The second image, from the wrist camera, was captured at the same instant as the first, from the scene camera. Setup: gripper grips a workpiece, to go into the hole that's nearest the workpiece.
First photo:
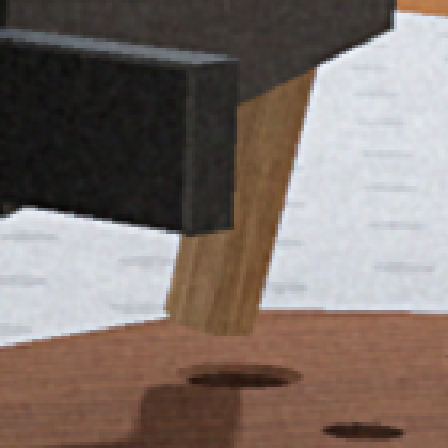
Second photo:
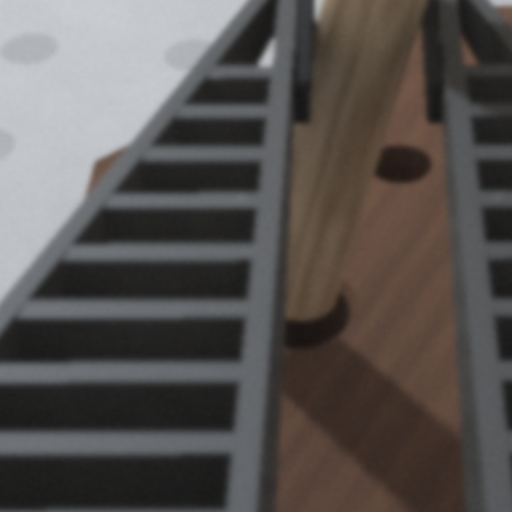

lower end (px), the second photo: (291, 288)
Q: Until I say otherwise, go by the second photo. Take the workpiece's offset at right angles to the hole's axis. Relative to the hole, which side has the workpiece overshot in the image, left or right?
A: Left
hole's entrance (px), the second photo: (298, 306)
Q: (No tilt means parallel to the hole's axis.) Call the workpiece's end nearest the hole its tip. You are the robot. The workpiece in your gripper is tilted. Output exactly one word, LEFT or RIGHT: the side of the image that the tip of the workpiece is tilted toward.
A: LEFT
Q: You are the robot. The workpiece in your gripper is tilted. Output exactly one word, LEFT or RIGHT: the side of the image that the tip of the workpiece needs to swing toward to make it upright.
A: RIGHT
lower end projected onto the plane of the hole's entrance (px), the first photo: (207, 380)
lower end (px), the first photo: (209, 317)
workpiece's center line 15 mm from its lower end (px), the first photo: (241, 183)
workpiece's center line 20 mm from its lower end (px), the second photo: (333, 141)
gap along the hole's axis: 6.6 mm
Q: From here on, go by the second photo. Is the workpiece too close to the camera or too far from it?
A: Too close
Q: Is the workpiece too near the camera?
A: Yes
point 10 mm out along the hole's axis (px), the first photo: (242, 281)
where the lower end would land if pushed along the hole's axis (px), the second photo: (293, 334)
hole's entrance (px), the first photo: (238, 375)
